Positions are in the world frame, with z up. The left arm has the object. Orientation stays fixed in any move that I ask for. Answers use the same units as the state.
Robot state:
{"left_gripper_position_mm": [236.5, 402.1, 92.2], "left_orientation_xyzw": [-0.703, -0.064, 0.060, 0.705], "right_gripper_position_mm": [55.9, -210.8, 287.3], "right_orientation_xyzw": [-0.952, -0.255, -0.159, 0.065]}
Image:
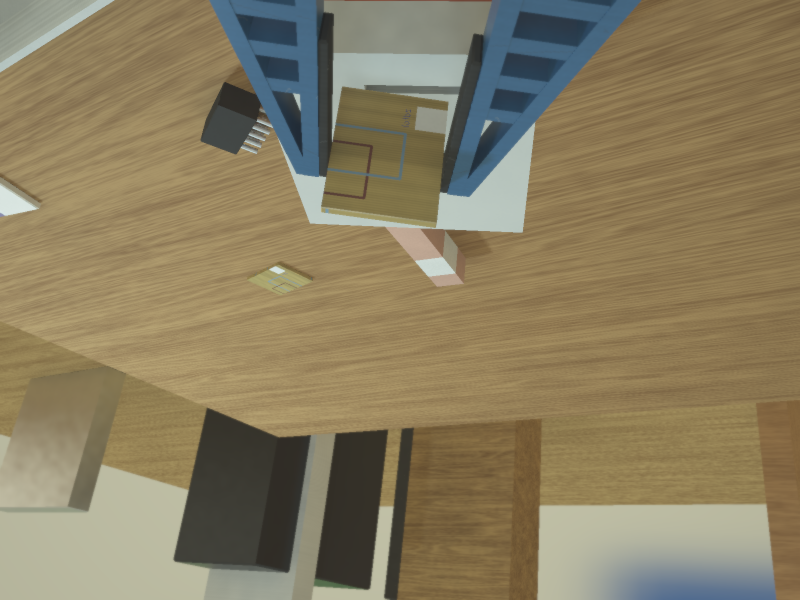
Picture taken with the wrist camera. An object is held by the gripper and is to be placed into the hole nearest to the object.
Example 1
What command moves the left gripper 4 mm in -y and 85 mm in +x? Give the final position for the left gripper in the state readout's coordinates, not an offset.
[321.5, 398.1, 92.2]
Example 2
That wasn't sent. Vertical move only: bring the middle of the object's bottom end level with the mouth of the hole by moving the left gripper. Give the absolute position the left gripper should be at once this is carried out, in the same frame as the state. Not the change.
[236.5, 402.1, 83.0]
